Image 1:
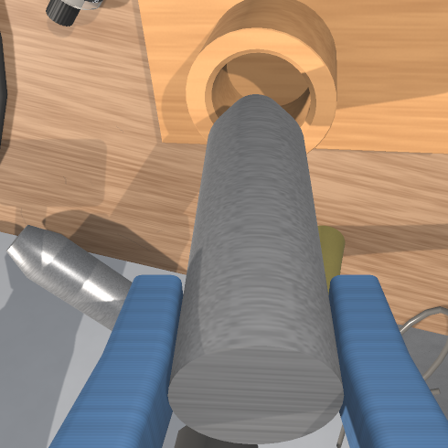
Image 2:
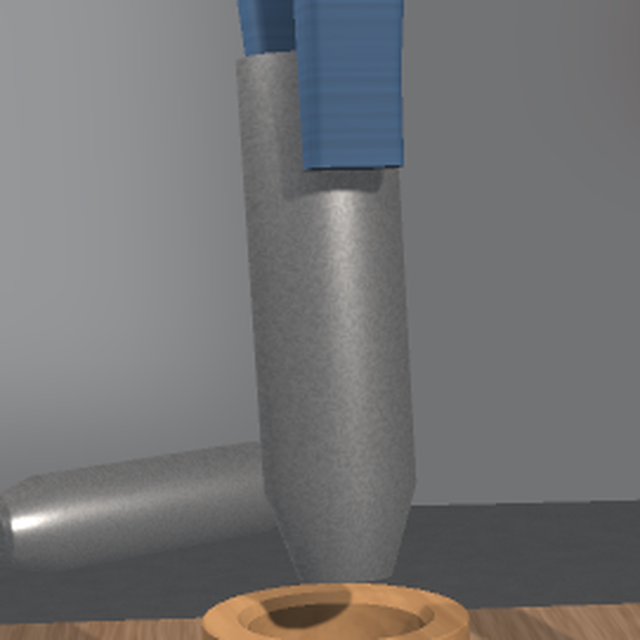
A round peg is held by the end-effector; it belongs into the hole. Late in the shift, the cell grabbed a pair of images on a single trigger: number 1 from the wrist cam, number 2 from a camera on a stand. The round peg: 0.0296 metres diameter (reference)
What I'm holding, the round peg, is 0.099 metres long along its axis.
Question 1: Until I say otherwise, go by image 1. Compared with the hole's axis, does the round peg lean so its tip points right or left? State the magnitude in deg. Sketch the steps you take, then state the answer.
Tip at x=255, y=118
50 mm back along its center line: x=255, y=214
If it were straight, that would be at x=229, y=214
The difference has a component of 25.2 px right
At about 3.98 px/mm, that's 25.2 / 3.98 = 6.3 mm
Its rear end leans asin(6.3 / 50) = 7° that way, so its tip points left
Answer: Left, 7°
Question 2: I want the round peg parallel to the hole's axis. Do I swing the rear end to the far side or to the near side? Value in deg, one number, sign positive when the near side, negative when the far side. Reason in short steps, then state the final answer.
Tip at x=255, y=118
50 mm back along its center line: x=255, y=214
If it were straight, that would be at x=229, y=214
The difference has a component of 6.0 px to the near side
At about 3.01 px/mm, that's 6.0 / 3.01 = 2.0 mm
Its rear end leans asin(2.0 / 50) = 2° that way, so its tip points to the far side
Answer: -2
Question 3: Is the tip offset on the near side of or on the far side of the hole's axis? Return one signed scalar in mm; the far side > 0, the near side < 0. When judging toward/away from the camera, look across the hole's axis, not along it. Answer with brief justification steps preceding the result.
Image 1: tip at x=255, y=118, hole at x=259, y=103
Image 2: tip at x=345, y=577, hole at x=336, y=615
Let g be the gap along the axis, d the offset away from image 1's camera, and s the offset to the right in image 1
s ≈ 0.1 mm
In image 1 it looks 5.4 mm out along the axis: 0.47 g + 0.88 d = 5.4
In image 2 it looks 7.5 mm out along the axis: 0.96 g + 0.26 s = 7.5
Solving: g = 7.8 mm, d = 2.0 mm
Answer: 2.0
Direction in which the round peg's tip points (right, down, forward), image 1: [0.00, -0.57, 0.82]
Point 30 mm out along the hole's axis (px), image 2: x=333, y=466
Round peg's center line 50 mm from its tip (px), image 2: x=330, y=320
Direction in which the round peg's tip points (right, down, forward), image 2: [0.04, 0.99, 0.15]
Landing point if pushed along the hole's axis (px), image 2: x=346, y=615
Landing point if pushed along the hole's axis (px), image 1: x=258, y=108
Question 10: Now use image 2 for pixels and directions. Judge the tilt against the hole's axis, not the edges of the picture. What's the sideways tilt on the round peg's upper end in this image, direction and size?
Left, 2°
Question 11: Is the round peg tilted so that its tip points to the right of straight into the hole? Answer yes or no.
yes
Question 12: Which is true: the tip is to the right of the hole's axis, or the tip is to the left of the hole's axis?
Right
